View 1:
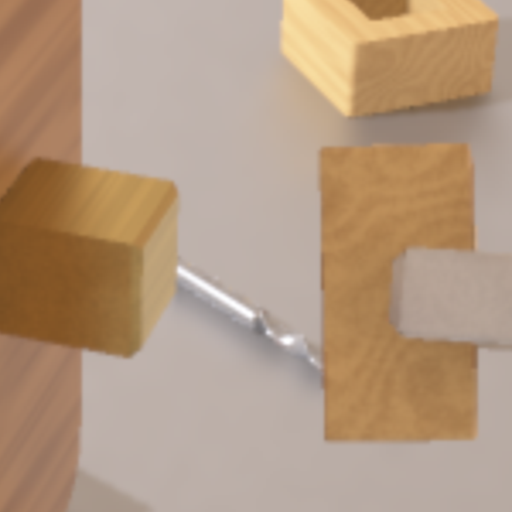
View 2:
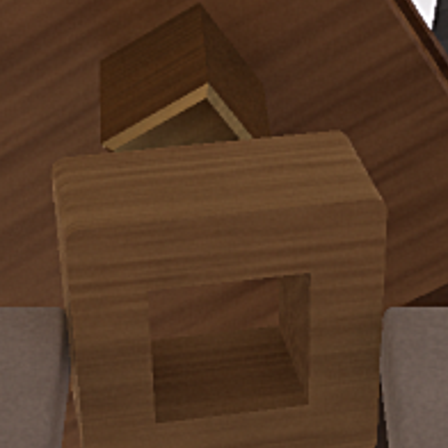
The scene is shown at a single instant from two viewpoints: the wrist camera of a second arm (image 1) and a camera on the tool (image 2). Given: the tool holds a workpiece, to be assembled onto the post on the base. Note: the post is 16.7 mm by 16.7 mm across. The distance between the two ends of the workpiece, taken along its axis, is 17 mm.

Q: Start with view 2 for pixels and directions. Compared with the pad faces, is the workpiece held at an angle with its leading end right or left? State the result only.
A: left
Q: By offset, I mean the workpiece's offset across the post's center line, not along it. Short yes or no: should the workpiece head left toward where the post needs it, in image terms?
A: Yes
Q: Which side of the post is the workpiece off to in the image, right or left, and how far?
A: Right, 0.7 mm
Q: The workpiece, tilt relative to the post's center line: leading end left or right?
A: left
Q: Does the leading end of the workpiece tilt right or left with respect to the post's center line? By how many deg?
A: 7 deg left
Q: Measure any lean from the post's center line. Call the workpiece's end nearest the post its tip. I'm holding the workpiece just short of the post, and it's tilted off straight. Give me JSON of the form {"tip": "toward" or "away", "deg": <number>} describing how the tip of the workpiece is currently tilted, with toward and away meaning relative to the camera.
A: {"tip": "away", "deg": 11}
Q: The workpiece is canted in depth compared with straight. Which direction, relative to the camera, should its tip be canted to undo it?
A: Toward the camera
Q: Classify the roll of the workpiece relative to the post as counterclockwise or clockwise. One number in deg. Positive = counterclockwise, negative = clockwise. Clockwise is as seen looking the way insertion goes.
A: -33
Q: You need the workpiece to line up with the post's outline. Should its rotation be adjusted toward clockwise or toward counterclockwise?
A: It should be adjusted toward counterclockwise.
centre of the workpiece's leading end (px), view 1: (332, 299)
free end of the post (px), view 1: (160, 270)
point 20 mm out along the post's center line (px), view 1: (313, 299)
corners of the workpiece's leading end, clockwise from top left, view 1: (319, 146), (340, 170), (345, 436), (324, 443)
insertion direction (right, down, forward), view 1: [-0.95, -0.19, 0.25]
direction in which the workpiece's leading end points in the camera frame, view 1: [-0.99, 0.02, 0.15]
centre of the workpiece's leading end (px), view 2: (205, 272)
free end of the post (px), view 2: (189, 160)
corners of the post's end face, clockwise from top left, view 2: (112, 150), (206, 97), (265, 170), (174, 219)
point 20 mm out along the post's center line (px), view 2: (199, 262)
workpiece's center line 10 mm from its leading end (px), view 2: (219, 315)
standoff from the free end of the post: 22.4 mm
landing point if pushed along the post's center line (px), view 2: (194, 157)
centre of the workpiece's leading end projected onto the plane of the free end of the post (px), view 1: (162, 267)
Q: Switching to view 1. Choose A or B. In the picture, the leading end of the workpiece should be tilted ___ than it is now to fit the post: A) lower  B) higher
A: B
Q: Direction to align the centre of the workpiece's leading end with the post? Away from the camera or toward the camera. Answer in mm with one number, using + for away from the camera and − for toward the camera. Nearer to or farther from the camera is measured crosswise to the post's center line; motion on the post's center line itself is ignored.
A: -0.7
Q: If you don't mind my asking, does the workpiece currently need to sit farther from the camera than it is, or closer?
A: closer
